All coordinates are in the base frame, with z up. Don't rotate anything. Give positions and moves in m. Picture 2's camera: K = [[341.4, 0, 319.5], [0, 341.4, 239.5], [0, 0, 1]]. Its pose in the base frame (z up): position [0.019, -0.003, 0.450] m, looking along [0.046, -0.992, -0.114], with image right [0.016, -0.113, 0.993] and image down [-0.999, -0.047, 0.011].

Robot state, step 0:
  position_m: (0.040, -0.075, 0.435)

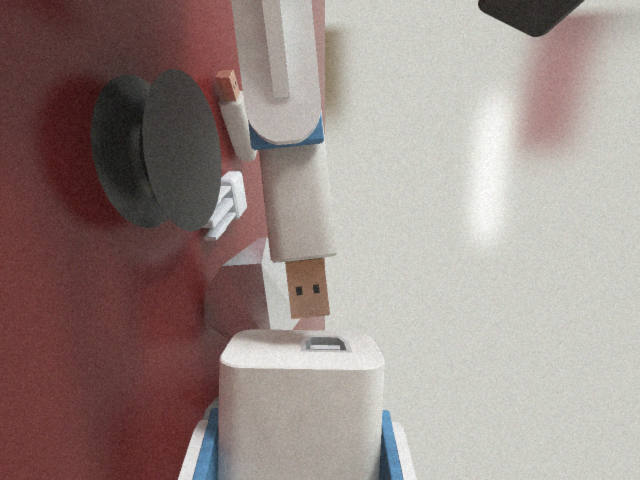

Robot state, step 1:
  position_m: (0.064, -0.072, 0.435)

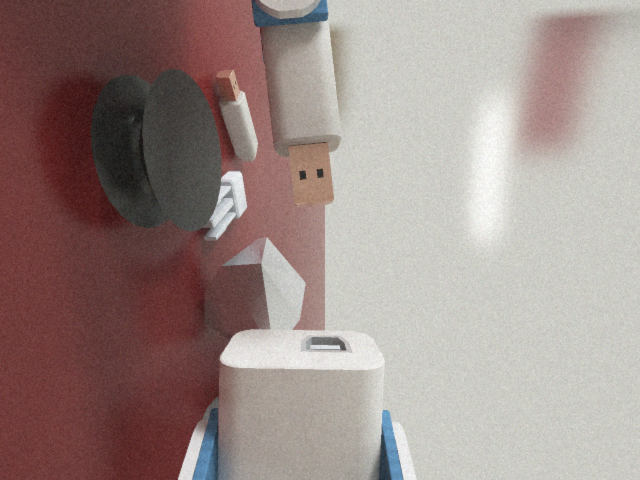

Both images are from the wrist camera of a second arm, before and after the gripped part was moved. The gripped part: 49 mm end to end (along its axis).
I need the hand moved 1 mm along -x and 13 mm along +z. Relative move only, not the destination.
(-0.001, 0.000, 0.013)

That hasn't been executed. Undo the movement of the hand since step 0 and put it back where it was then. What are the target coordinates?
(0.040, -0.075, 0.435)
